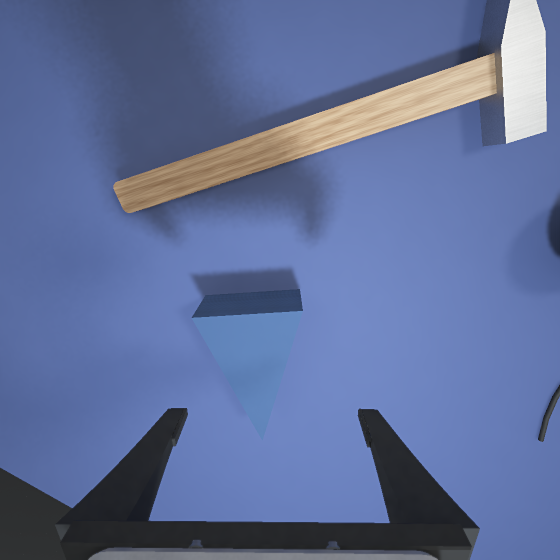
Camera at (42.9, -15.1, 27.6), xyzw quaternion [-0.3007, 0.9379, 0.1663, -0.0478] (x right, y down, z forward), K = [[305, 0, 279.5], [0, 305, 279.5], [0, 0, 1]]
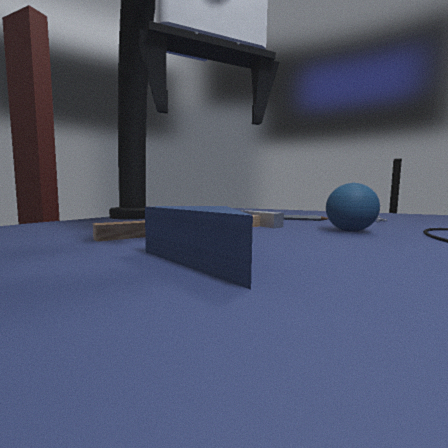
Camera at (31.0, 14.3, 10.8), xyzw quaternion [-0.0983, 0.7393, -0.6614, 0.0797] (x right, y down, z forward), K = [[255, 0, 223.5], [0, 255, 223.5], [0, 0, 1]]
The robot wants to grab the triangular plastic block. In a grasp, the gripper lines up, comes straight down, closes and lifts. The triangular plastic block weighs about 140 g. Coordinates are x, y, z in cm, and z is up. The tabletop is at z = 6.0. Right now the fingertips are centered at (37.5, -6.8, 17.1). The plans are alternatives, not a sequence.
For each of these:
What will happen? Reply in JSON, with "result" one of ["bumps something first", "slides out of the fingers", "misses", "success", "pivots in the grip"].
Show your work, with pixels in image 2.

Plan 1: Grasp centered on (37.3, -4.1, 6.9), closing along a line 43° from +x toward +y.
Open fingertips: (155, 250) and (244, 242)
Their height above the table: 0.9 cm
Way in: clear.
The fingers overlap it by 2.9 cm from their tips.
Width at the pads: 5.0 cm
Once gripped, the pads press on it about 20° from head-on.
Weight: about 140 g
Center of mass: (202, 233), 0.2 cm horizontally from the middle of where it's gripped
The pads can hold that.
Answer: {"result": "success"}

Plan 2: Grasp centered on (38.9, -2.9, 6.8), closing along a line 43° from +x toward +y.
Open fingertips: (126, 253) and (223, 244)
Their height above the table: 0.8 cm
Way in: a finger hits the triangular plastic block at (224, 207).
Answer: {"result": "bumps something first"}

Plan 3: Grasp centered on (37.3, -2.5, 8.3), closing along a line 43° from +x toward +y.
Open fingertips: (142, 234) and (241, 228)
Their height above the table: 2.3 cm
Way in: clear.
The fingers overlap it by 1.5 cm from their tips.
Width at the pads: 4.2 cm
Once gripped, the pads press on it about 20° from head-on.
Weight: about 140 g
Center of mass: (202, 233), 1.0 cm horizontally from the middle of where it's gripped
The pads can hold that.
Answer: {"result": "success"}

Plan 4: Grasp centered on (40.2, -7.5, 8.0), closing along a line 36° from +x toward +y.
Open fingertips: (144, 226) and (224, 223)
Their height above the table: 2.0 cm
Way in: clear.
Between the pads: nothing. They close 0.6 cm to the side of it.
Answer: {"result": "misses"}

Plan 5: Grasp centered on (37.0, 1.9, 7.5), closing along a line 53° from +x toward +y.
Open fingertips: (98, 268) and (226, 248)
Their height above the table: 1.5 cm
Way in: a finger hits the triangular plastic block at (227, 211).
Answer: {"result": "bumps something first"}

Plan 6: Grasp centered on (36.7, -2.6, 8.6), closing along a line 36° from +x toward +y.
Open fingertips: (151, 229) and (252, 225)
Their height above the table: 2.6 cm
Way in: clear.
The fingers overlap it by 1.3 cm from their tips.
Width at the pads: 3.9 cm
Once gripped, the pads press on it about 20° from head-on.
Weight: about 140 g
Center of mass: (202, 233), 1.4 cm horizontally from the middle of where it's gripped
The pads can hold that.
Answer: {"result": "success"}

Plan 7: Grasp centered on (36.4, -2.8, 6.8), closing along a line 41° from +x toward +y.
Open fingertips: (158, 256) and (253, 247)
Their height above the table: 0.8 cm
Way in: clear.
The fingers overlap it by 3.0 cm from their tips.
Width at the pads: 4.0 cm
Once gripped, the pads press on it about 20° from head-on.
Weight: about 140 g
Center of mass: (202, 233), 1.3 cm horizontally from the middle of where it's gripped
The pads can hold that.
Answer: {"result": "success"}

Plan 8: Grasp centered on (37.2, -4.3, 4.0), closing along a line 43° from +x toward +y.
Open fingertips: (160, 288) and (246, 274)
Their height above the table: -2.0 cm
Way in: a finger hits the table at (245, 252).
Answer: {"result": "bumps something first"}
